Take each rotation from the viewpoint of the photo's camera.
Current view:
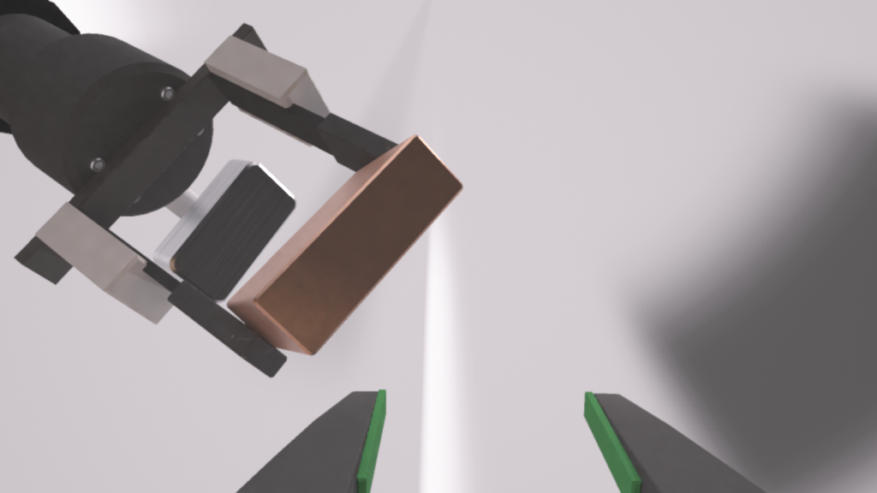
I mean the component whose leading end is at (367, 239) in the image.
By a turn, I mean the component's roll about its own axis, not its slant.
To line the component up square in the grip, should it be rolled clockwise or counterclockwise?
counterclockwise
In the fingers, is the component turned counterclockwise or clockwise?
clockwise
